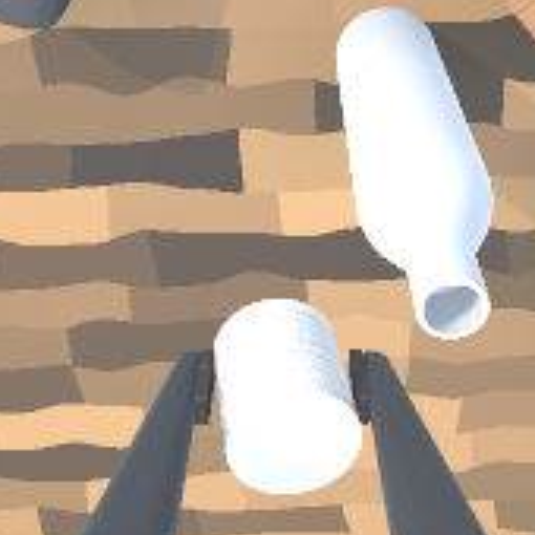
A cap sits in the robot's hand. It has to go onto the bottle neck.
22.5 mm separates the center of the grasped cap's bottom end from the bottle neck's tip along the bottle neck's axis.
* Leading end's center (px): (274, 347)
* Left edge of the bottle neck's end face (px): (416, 314)
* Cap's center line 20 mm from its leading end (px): (293, 440)
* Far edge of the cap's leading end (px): (283, 392)
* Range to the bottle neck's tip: 17.7 cm
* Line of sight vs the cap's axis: 39 degrees
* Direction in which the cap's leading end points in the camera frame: [-0.14, -0.49, 0.86]
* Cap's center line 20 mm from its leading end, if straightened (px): (273, 438)
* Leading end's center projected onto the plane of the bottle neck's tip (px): (274, 267)
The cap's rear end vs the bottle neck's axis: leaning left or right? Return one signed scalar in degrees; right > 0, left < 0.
+7
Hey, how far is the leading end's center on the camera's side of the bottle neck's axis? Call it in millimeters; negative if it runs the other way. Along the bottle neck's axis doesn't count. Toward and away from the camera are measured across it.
+13.5
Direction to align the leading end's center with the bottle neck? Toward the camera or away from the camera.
Away
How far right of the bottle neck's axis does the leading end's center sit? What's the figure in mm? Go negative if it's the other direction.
-29.7
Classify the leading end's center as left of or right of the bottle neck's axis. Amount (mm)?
Left, 29.7 mm
